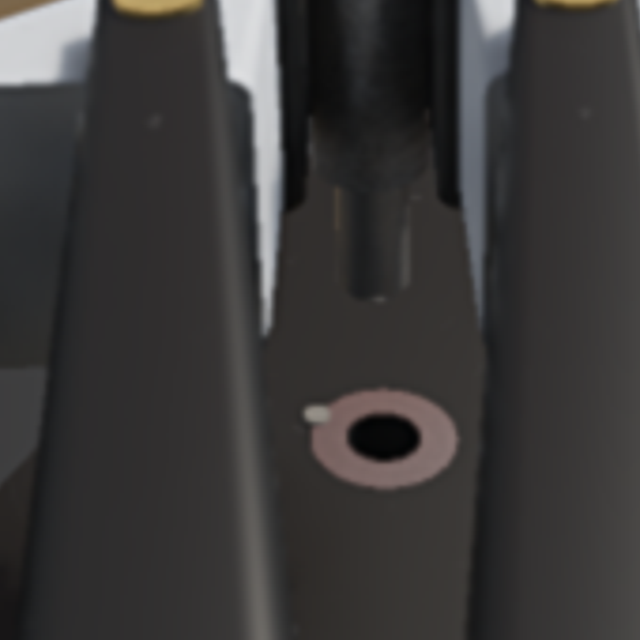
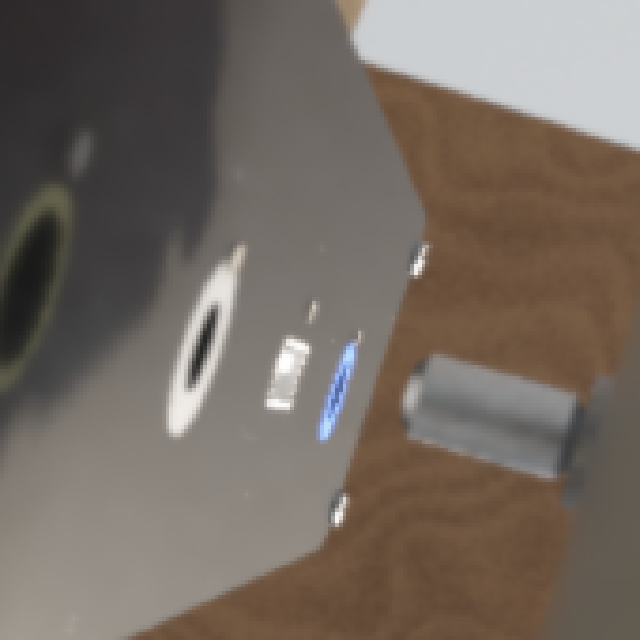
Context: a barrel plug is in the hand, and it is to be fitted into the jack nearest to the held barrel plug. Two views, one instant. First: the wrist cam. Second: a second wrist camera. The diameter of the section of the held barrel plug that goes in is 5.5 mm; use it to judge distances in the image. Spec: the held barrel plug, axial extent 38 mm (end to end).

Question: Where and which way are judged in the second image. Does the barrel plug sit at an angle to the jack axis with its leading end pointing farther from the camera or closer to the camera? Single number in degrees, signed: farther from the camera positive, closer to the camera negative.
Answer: +1.0
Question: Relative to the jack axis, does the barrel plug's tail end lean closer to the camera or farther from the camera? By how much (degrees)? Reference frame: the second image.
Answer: closer, 1.0°
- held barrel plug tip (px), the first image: x=373, y=287
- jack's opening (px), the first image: x=384, y=437
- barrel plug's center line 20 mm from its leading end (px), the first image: x=368, y=53
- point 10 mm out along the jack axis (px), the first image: x=386, y=331
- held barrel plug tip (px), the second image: x=409, y=392
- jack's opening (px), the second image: x=202, y=346
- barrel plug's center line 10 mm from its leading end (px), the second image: x=562, y=436
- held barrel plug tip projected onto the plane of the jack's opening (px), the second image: x=209, y=327
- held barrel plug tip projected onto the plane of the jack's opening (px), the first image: x=370, y=429
